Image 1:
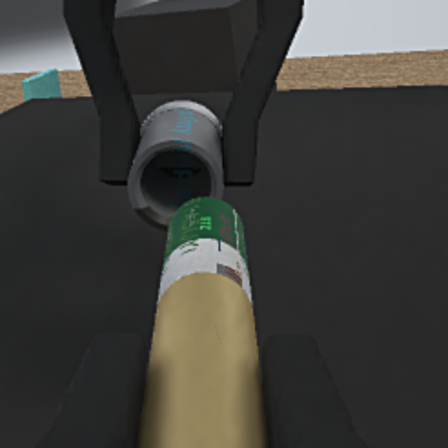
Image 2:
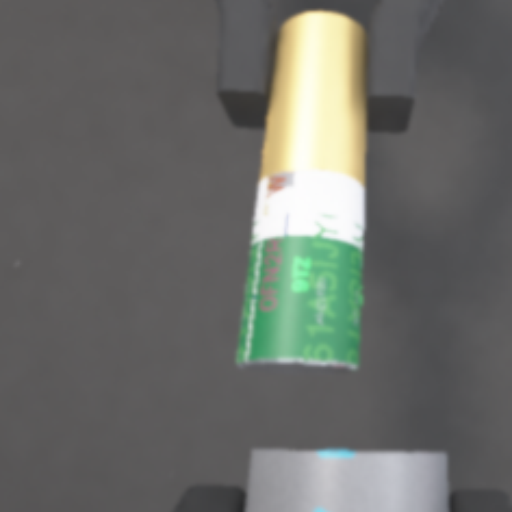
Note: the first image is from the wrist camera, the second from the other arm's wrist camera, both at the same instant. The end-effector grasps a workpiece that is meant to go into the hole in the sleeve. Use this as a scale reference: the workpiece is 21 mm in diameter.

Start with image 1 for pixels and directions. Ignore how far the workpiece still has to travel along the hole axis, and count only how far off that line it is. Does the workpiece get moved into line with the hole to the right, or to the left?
left
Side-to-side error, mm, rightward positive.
9.8 mm
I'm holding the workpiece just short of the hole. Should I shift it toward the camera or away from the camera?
I should shift it toward the camera.
